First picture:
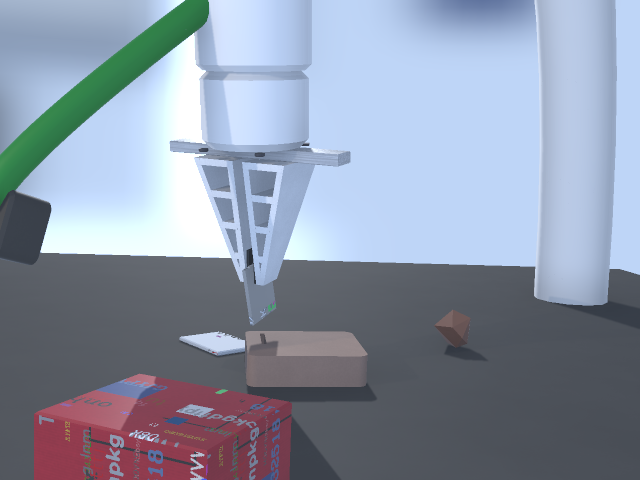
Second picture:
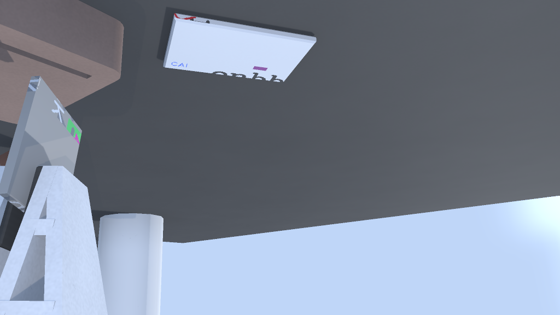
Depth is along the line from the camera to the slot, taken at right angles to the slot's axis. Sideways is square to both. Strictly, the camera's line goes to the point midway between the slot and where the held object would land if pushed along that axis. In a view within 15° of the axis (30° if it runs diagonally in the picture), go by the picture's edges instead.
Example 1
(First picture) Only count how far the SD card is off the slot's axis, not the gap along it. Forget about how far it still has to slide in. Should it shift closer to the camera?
Yes
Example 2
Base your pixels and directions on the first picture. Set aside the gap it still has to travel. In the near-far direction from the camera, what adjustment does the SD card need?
Move it nearer the camera.
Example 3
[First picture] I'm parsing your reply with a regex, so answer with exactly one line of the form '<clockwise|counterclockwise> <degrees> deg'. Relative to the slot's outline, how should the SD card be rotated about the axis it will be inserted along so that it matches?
counterclockwise 36 deg
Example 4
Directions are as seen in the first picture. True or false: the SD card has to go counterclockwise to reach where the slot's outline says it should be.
True.
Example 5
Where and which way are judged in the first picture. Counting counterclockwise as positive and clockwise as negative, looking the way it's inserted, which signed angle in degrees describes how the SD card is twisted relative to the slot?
-36°
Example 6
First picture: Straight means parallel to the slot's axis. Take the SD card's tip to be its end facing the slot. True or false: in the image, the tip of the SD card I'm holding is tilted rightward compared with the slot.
True
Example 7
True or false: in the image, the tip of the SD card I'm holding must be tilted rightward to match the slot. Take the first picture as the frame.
False
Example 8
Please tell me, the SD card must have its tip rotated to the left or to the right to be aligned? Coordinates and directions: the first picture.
To the left.
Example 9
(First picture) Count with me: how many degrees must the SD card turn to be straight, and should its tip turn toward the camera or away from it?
11 degrees, toward the camera.
